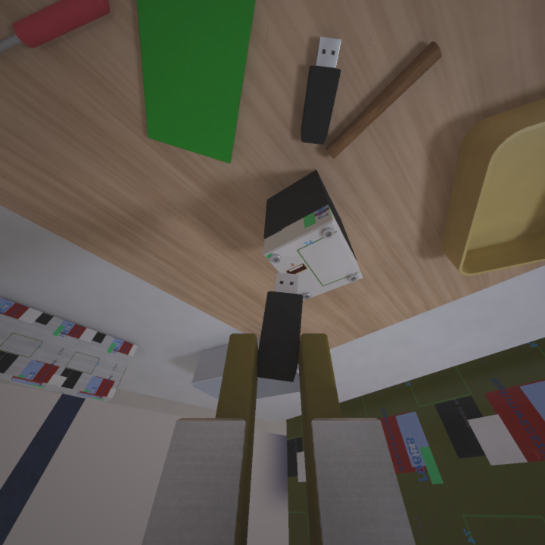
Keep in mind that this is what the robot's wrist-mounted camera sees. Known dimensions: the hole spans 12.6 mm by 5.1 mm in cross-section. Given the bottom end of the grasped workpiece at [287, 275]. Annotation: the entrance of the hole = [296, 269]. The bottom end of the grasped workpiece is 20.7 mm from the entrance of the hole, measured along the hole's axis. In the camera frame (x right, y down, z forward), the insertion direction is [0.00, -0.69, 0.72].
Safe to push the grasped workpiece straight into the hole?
Not yet. Tilt the grasped workpiece's rear end 9° right and 18° toward the camera, pivoting on its tip. Turn it 32° counterclockwise, as seen from its rear end. Move the grasped workpiece 0.0055 m right and 0.0158 m away from the camera. Then push it straight in.
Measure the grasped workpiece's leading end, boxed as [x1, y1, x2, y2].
[276, 272, 298, 278]
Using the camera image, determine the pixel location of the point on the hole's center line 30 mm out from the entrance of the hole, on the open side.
[299, 306]
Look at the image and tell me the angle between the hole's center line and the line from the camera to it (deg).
43°
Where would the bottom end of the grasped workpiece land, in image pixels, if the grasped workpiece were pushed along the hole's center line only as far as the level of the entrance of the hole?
[286, 251]
